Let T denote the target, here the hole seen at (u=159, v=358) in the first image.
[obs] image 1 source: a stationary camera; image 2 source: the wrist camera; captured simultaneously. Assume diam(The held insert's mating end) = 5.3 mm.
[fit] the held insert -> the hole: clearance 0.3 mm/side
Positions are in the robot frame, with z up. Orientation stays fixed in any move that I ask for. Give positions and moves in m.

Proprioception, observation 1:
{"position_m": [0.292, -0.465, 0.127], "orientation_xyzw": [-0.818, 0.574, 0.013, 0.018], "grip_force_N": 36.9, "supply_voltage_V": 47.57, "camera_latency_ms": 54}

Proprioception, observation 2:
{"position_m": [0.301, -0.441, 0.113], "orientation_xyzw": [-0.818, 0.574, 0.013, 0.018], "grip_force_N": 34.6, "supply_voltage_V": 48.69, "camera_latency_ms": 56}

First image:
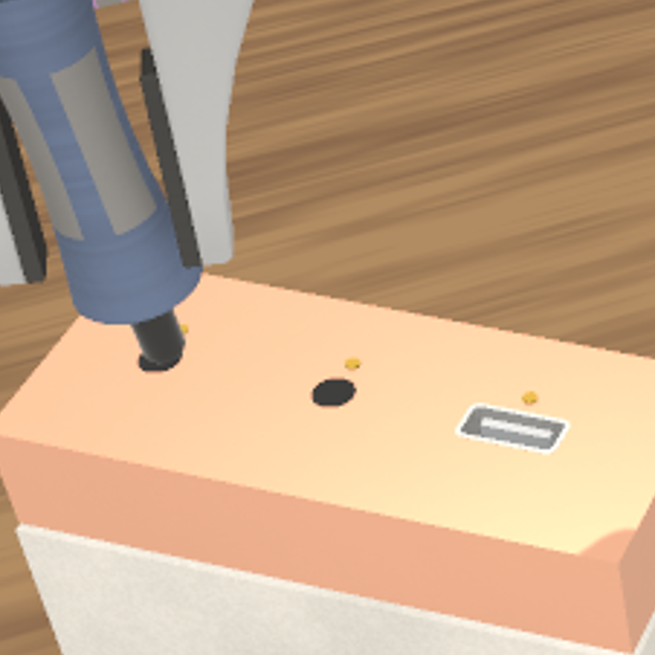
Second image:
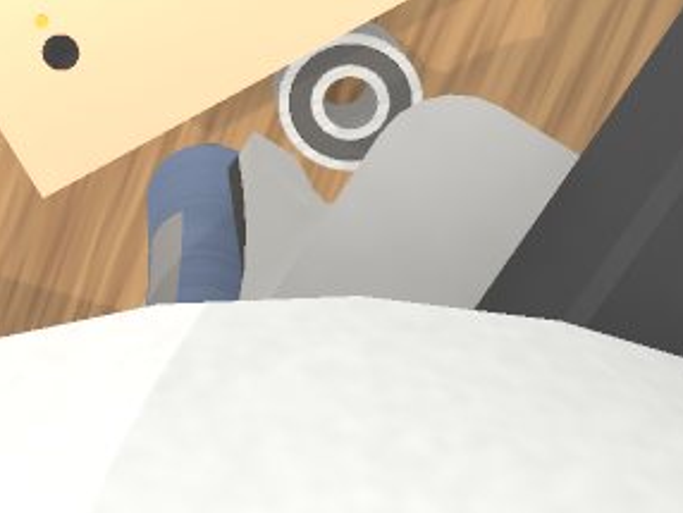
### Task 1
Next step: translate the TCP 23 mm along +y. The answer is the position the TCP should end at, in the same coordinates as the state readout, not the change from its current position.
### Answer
[0.301, -0.418, 0.113]

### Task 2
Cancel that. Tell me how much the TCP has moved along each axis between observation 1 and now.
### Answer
[0.009, 0.024, -0.014]

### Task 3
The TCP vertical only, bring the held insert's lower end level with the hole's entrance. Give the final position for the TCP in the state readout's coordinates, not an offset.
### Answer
[0.301, -0.441, 0.092]
